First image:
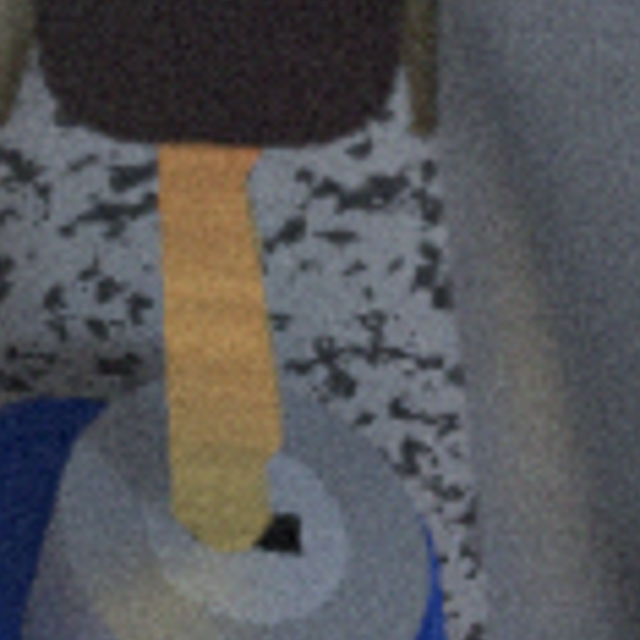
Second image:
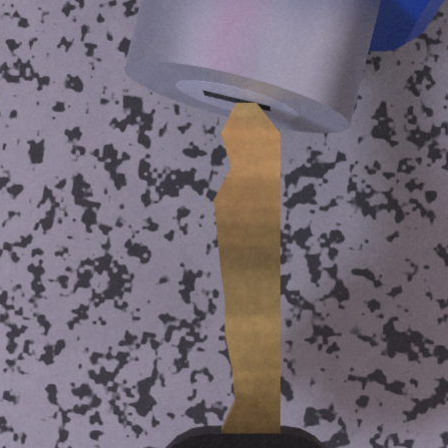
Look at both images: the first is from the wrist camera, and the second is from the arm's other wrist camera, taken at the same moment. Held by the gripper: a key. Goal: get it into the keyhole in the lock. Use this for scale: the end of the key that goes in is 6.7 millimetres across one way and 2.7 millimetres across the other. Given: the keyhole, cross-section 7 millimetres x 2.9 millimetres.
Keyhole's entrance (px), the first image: [246, 527]
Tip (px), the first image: [231, 532]
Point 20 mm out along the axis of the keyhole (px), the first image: [327, 296]
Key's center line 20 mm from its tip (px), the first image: [225, 291]
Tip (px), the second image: [246, 105]
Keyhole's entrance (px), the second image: [237, 100]
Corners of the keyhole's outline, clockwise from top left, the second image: [202, 89], [270, 105], [270, 111], [205, 95]
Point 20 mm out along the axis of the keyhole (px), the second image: [189, 293]
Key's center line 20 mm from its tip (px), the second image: [246, 306]
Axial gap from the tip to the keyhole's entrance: 0.4 mm
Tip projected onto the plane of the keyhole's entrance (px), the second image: [246, 101]
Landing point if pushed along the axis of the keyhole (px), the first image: [229, 536]
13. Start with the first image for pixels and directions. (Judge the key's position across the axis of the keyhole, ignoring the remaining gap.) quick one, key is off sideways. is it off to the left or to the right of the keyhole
to the left
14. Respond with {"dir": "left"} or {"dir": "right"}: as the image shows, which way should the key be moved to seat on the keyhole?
{"dir": "right"}
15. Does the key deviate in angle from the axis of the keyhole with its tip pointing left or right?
Right
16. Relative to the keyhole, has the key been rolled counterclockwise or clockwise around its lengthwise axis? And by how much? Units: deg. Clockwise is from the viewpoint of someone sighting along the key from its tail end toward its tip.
Clockwise, 3 deg
